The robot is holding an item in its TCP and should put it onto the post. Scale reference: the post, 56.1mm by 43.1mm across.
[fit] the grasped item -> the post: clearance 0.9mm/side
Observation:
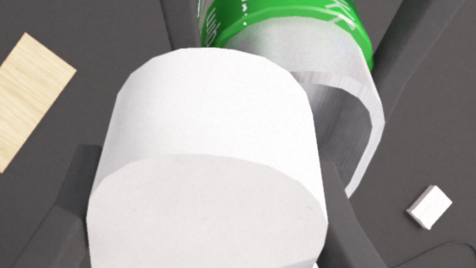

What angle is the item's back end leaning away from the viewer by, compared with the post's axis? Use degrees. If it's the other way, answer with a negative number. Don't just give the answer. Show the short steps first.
Leading end at (207, 150)
30 mm back along its center line: (201, 245)
If it were straight, that would be at (208, 246)
The difference has a component of 1.2 px toward the viewer
At about 2.7 px/mm, that's 1.2 / 2.7 = 0.4 mm
Its back end leans asin(0.4 / 30) = 1° that way, so its leading end points away from the viewer
So: -1

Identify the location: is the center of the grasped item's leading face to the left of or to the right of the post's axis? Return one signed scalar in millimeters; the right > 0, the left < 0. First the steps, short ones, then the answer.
Leading end at (207, 150), post at (288, 158)
Gap along the axis ≈ 2.1 mm
Pushed straight on, it lands at (207, 144)
Its miss has a component of 79.8 px to the left
Scale that way ≈ 3.81 px/mm
Offset = 79.8 / 3.81 = 20.9 mm
So: -20.9

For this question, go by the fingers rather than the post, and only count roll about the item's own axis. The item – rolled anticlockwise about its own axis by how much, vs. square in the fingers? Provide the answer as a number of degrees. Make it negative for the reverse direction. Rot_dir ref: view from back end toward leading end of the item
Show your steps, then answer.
Across its leading end, its midline runs from (115, 140) to (300, 160)
Square in the fingers, that would run from (115, 140) to (300, 160)
So it's rolled about 0°
So: 0

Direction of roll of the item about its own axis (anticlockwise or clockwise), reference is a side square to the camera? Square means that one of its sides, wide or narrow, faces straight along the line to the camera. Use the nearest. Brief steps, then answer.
Across its leading end, its midline runs from (115, 140) to (300, 160)
Square to the camera, that would run from (115, 144) to (301, 156)
So it's rolled about 3° clockwise
So: clockwise

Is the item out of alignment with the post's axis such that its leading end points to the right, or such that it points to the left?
right

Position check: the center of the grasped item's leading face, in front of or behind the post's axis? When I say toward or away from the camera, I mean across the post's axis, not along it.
in front
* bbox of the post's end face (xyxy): [206, 71, 383, 222]
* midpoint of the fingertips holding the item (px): (204, 171)
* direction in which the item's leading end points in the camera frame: [0.09, -0.73, 0.68]
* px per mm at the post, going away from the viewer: 2.6
